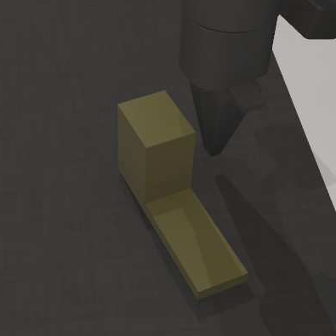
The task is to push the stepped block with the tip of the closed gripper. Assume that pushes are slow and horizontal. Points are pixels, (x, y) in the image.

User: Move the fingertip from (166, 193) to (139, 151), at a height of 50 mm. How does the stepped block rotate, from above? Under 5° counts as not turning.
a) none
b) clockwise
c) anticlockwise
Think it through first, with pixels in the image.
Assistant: In the image, it goes mostly up.
The center of mass is at (162, 169). Projected to the push's height, it's at (163, 146).
The push's line passes left of the center of mass.
Pushing up, left of the center of mass, turns it clockwise.
Answer: b
